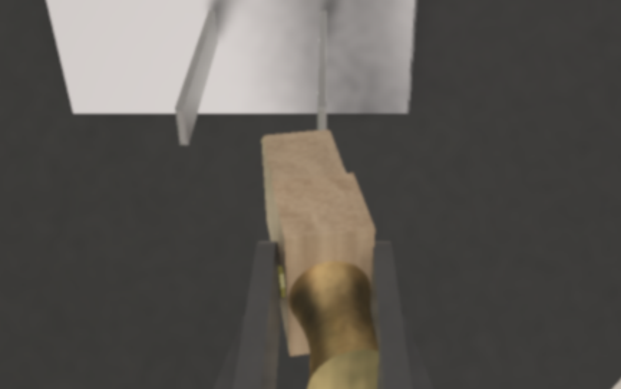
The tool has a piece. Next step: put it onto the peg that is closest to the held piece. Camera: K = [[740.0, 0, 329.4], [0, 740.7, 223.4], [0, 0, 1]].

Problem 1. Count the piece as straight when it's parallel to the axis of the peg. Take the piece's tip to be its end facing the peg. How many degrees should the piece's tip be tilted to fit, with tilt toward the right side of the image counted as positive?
10°
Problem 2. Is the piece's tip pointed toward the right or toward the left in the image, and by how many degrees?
Toward the left, 10°
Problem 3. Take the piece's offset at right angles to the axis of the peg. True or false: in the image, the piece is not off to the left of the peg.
False
